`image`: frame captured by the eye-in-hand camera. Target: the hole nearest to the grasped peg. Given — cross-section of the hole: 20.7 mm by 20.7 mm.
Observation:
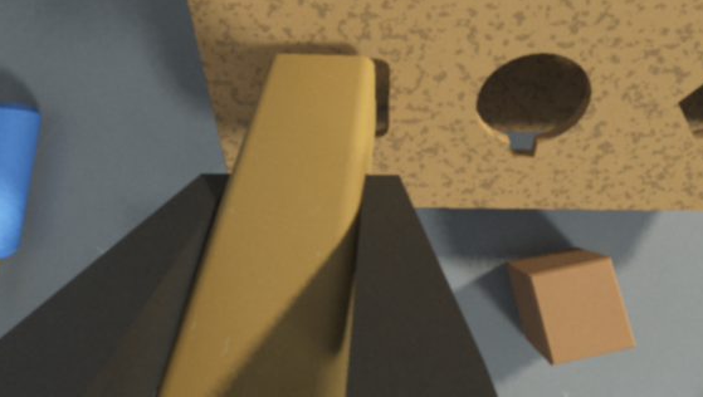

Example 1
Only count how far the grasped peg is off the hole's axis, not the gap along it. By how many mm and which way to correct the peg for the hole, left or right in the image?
3.4 mm right
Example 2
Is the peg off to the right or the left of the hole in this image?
The left
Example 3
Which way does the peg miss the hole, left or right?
left
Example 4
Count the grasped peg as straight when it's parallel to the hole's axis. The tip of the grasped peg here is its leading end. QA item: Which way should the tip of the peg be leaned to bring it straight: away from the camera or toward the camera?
The tip should be leaned 9° away from the camera.
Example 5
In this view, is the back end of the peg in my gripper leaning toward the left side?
Yes
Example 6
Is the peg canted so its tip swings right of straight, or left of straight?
Right
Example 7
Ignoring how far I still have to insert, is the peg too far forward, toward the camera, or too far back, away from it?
It's too far forward.
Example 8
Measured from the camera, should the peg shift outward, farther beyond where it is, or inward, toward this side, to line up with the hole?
Outward
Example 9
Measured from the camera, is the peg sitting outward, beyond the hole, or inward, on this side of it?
Inward
